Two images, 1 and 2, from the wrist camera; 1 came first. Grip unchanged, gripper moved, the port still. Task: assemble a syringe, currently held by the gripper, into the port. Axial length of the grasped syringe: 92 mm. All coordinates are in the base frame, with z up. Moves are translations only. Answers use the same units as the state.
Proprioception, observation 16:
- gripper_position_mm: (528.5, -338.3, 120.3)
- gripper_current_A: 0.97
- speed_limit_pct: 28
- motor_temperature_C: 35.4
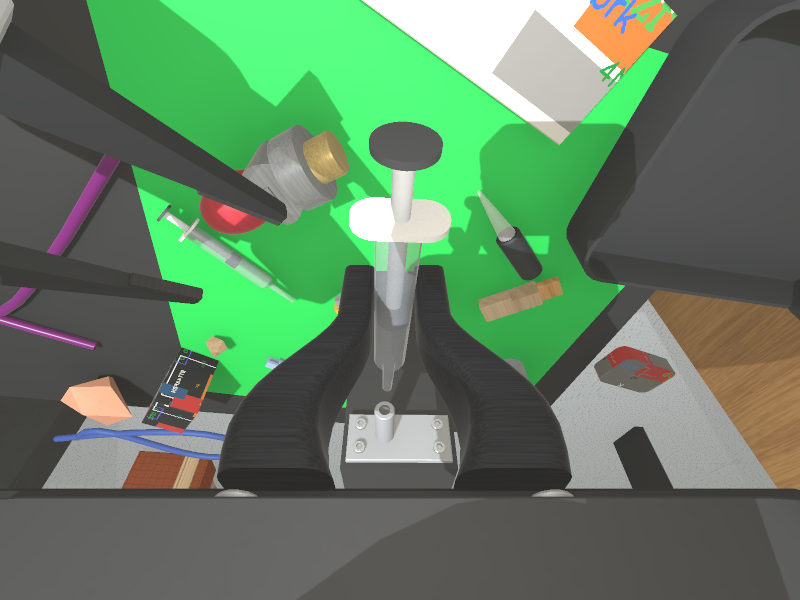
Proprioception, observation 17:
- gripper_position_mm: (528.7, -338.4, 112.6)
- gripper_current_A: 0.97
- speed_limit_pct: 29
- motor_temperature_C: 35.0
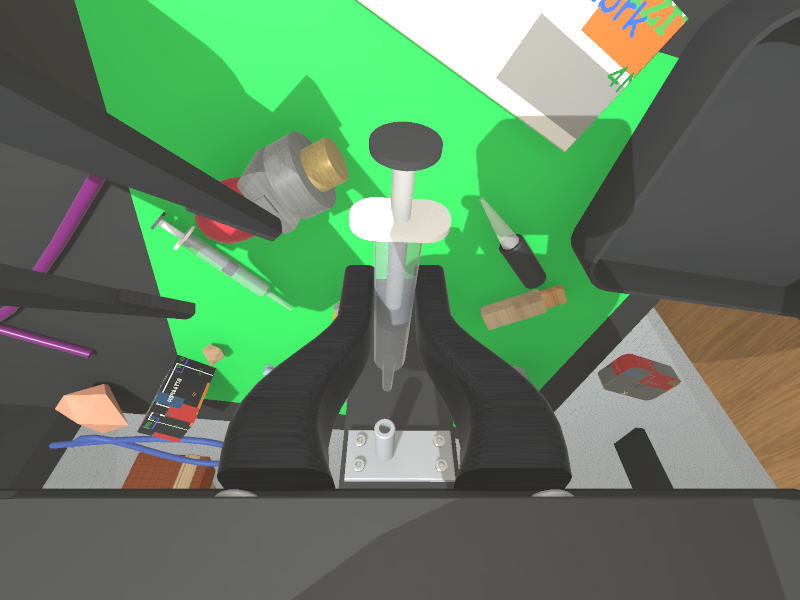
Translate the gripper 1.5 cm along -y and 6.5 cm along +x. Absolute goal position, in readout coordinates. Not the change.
(593.7, -353.4, 112.6)
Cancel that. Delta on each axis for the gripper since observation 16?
(0.2, -0.1, -7.7)
